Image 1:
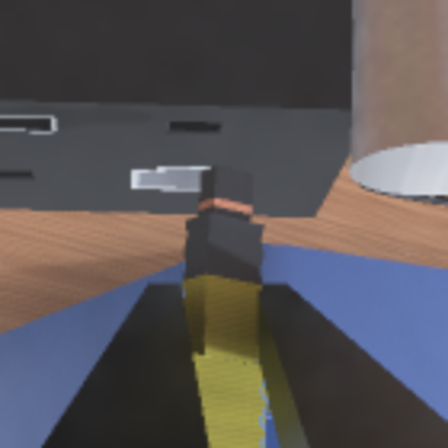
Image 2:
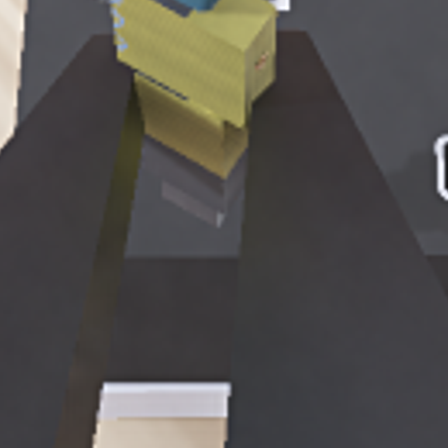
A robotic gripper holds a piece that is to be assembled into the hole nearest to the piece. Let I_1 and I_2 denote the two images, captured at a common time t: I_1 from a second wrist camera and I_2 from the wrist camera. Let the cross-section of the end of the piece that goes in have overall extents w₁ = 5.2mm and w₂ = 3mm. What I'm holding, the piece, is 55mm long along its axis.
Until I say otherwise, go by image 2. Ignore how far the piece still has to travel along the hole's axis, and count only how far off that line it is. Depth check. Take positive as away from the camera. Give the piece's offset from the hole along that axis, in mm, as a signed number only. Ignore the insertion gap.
-5.5
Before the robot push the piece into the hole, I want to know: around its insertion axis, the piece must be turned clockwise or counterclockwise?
Counterclockwise
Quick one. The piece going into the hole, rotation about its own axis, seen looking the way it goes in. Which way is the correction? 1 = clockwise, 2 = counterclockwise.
2
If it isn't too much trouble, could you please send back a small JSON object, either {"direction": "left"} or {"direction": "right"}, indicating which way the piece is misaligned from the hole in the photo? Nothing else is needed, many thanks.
{"direction": "left"}
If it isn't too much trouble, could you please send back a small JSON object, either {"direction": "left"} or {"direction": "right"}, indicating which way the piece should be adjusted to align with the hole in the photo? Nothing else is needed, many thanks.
{"direction": "right"}
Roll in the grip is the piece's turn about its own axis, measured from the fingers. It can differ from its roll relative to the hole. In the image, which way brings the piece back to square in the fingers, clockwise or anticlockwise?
anticlockwise
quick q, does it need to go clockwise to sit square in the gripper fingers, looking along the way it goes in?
no
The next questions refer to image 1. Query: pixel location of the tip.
(226, 172)
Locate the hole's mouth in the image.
(193, 127)
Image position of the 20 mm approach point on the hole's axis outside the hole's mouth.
(192, 291)
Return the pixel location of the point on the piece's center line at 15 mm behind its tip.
(221, 300)
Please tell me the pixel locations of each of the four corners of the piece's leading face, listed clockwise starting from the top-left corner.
(200, 170), (215, 164), (253, 174), (237, 179)
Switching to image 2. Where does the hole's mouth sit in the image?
(246, 168)
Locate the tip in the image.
(200, 198)
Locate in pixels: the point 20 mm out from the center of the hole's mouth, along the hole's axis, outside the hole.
(239, 58)
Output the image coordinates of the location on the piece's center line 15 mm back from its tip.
(197, 116)
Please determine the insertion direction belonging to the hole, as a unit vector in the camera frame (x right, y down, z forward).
[-0.02, 0.52, 0.86]
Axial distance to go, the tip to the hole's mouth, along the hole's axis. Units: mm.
7.2 mm
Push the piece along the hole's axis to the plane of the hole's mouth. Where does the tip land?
(204, 232)
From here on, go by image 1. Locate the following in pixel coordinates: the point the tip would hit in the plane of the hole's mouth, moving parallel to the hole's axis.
(226, 112)
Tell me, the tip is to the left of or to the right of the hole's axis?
Right
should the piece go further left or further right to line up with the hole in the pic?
further left
